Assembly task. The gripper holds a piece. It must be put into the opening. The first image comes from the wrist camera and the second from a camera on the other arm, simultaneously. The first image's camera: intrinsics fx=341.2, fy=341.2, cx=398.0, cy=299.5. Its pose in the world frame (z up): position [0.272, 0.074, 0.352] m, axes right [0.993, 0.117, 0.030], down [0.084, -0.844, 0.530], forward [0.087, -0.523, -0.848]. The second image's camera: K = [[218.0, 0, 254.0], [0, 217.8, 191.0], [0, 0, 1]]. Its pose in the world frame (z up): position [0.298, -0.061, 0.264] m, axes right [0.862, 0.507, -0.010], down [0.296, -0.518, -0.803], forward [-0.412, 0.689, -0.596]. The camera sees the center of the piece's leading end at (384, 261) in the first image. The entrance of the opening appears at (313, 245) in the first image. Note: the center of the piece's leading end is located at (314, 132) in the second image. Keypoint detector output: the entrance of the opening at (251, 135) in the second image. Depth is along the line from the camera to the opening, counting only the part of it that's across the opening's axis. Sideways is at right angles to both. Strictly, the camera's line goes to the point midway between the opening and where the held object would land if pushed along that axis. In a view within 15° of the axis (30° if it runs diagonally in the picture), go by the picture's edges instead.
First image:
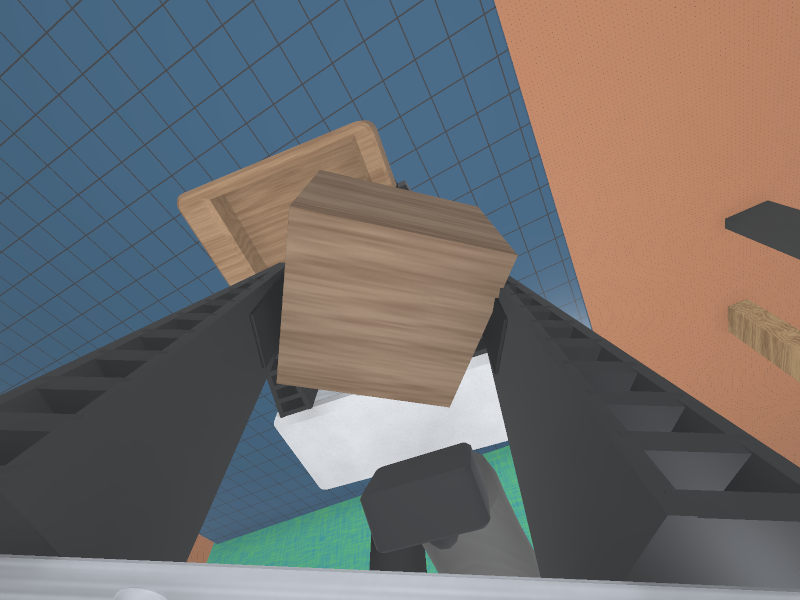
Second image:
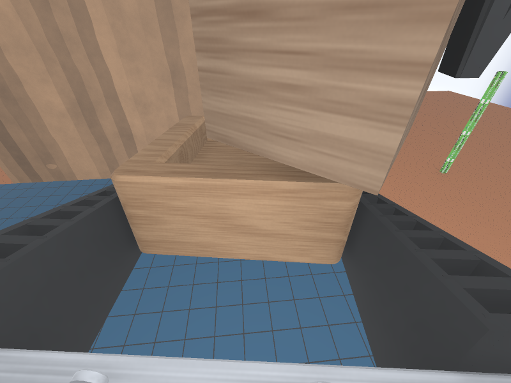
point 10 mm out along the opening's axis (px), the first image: (307, 254)
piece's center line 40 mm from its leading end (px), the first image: (384, 321)
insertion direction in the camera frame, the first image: [-0.02, -0.47, 0.88]
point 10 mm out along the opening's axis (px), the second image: (251, 112)
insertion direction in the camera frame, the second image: [0.00, 0.84, 0.54]
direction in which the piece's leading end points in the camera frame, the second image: [0.00, 0.81, 0.59]
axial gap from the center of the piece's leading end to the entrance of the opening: 6.3 mm
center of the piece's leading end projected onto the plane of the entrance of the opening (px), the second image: (312, 148)
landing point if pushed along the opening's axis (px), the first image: (384, 255)
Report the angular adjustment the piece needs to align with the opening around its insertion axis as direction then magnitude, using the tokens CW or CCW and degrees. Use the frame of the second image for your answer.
CCW 33
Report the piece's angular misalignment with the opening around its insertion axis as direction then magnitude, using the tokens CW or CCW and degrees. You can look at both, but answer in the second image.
CW 33
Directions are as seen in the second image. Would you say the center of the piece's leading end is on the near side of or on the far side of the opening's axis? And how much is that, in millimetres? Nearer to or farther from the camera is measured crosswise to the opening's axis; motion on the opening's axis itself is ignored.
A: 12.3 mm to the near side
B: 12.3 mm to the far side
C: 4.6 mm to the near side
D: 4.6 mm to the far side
A
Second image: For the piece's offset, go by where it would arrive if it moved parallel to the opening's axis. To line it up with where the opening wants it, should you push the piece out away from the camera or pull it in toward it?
Push out
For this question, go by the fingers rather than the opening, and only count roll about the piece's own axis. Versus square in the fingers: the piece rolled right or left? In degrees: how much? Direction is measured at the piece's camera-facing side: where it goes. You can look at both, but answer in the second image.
left, 13°
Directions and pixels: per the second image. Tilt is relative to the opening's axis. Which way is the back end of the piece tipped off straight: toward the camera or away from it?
The back end is tipped toward the camera.
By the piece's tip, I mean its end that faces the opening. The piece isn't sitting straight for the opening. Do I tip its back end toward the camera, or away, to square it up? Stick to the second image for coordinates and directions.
Away
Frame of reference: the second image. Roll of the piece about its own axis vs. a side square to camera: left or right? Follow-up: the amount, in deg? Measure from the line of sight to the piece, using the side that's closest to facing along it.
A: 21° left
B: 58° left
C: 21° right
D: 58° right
A
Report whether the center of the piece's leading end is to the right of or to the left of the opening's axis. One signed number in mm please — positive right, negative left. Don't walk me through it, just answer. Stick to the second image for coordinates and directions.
25.4
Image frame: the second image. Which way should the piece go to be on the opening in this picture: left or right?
left
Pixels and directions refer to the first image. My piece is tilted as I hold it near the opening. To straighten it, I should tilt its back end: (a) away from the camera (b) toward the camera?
b
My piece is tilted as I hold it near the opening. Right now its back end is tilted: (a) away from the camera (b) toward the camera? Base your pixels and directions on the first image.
a
